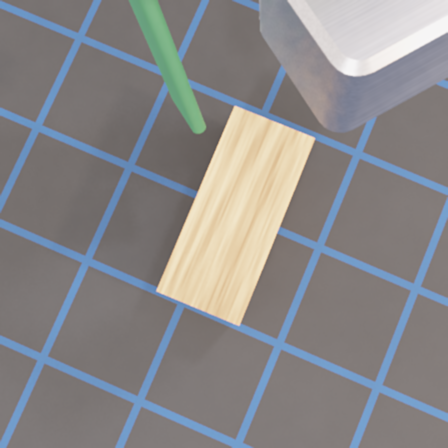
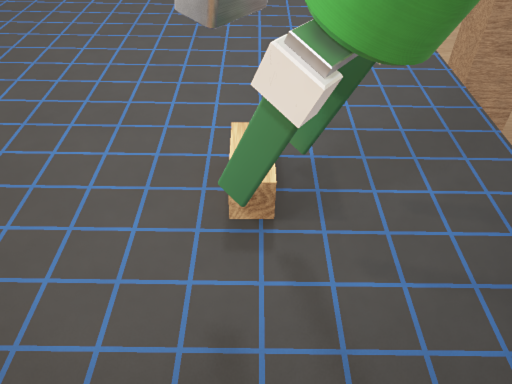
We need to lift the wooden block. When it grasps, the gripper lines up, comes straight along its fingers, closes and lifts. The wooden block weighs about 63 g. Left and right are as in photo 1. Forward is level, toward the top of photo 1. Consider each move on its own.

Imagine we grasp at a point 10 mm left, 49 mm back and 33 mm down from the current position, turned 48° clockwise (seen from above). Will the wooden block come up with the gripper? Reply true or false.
true

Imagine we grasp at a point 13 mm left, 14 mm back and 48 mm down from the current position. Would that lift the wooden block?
No.

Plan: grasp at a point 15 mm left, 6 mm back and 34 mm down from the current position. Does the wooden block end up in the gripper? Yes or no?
No

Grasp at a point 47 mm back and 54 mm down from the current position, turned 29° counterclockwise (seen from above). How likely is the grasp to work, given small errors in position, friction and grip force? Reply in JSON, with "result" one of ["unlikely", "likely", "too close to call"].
{"result": "unlikely"}

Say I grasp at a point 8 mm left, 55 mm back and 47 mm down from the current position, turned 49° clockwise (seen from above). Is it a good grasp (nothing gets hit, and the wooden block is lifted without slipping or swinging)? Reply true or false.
true

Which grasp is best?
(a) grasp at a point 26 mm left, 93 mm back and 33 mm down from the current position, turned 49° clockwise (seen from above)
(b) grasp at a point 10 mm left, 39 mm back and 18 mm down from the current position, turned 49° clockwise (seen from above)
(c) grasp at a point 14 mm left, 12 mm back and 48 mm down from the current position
(a)

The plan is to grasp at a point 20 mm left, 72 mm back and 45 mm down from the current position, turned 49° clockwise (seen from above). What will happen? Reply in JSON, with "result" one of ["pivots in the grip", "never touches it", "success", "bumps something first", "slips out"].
{"result": "success"}

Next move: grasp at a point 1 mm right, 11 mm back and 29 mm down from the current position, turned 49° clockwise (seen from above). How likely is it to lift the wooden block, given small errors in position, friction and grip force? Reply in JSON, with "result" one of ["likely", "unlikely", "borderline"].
{"result": "likely"}

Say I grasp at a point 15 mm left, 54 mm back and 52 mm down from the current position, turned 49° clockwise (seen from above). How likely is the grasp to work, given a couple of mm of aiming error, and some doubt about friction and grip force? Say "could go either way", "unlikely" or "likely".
likely
